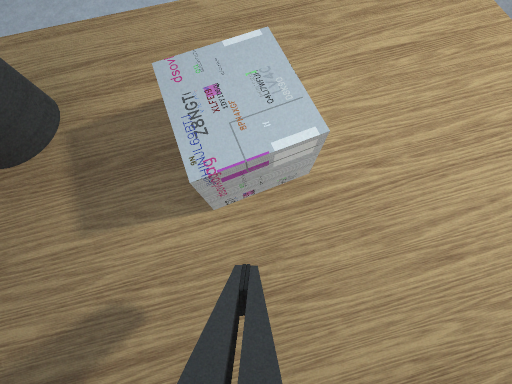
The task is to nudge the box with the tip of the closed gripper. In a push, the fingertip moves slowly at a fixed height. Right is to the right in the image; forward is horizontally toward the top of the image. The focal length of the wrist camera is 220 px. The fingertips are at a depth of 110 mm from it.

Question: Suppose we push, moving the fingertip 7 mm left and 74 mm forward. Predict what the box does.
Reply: It slides along with almost no turn.

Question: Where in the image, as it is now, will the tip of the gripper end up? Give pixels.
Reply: (236, 146)

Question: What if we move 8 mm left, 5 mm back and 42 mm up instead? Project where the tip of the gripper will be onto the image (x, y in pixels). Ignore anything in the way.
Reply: (213, 297)

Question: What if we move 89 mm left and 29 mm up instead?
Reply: (13, 279)
